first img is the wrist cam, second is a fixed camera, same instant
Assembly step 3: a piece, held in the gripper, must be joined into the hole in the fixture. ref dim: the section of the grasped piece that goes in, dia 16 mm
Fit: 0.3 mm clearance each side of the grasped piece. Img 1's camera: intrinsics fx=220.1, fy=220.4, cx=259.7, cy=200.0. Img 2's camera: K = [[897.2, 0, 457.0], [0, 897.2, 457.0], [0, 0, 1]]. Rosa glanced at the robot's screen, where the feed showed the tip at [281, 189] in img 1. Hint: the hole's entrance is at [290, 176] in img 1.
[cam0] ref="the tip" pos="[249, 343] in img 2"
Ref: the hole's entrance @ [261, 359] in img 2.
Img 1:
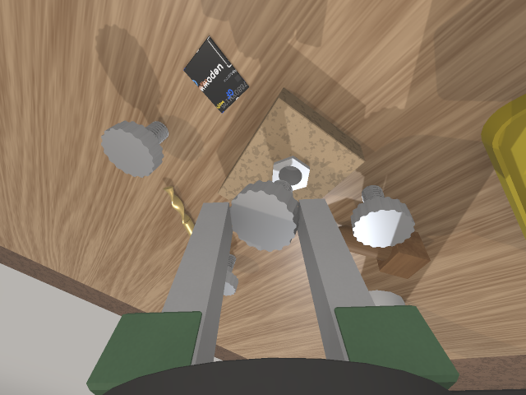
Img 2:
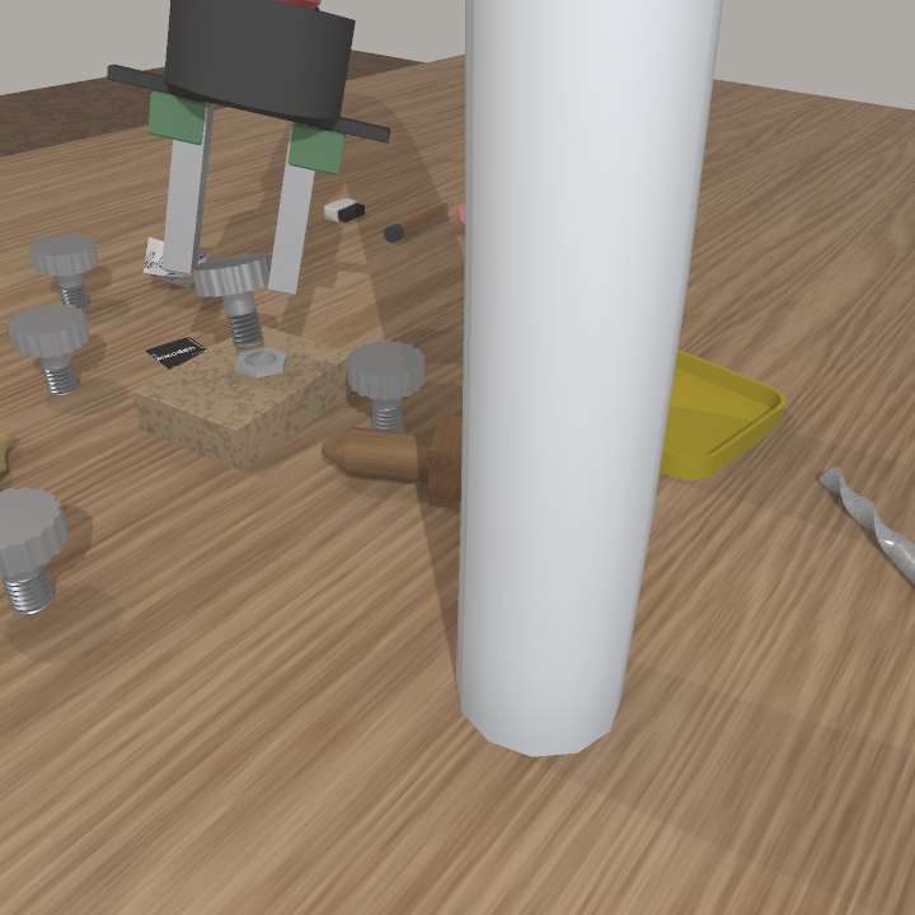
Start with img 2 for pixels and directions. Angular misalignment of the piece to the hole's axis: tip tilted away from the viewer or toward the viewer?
Toward
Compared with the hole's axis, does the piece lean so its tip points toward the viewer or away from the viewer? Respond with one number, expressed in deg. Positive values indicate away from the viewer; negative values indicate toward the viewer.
-13
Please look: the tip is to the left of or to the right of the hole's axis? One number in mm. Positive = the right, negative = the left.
-5
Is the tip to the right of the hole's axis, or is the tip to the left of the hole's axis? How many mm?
5 mm left
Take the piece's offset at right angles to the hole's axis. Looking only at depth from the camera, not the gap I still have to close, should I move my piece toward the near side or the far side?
Toward the far side.
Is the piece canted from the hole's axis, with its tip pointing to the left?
No
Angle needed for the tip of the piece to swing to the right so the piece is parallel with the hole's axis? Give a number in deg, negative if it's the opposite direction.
-6
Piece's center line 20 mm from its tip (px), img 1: [273, 203]
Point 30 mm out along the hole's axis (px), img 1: [285, 203]
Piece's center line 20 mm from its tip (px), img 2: [240, 305]
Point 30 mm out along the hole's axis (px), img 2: [255, 306]
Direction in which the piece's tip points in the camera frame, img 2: [0.14, 0.91, 0.38]
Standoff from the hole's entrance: 11 mm
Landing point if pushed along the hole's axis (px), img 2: [251, 363]
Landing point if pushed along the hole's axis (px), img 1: [283, 180]
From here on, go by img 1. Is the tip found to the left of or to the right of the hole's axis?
Left
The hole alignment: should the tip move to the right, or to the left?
Right
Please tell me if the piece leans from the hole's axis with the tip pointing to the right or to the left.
Right
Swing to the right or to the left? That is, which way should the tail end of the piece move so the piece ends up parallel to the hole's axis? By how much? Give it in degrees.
10° right
